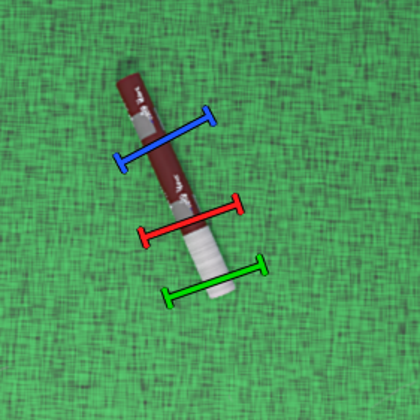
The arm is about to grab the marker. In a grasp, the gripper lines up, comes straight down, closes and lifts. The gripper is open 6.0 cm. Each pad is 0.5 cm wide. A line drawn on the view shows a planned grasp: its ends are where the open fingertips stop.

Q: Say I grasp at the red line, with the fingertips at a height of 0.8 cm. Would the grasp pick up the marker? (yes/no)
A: yes
